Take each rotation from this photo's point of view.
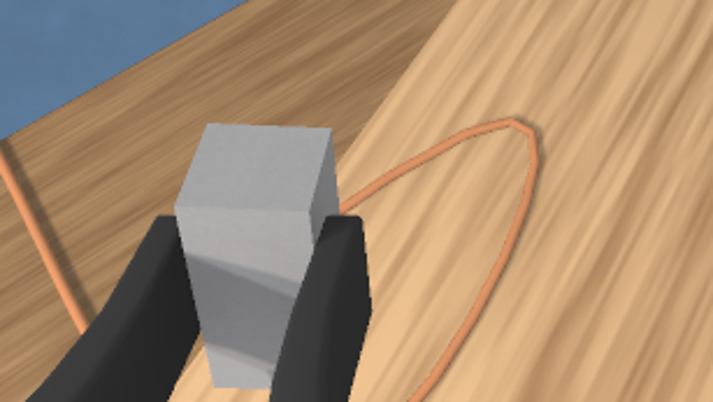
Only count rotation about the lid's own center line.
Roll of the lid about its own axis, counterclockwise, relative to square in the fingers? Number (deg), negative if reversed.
-3.6
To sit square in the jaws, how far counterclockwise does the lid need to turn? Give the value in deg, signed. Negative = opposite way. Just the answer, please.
3.6
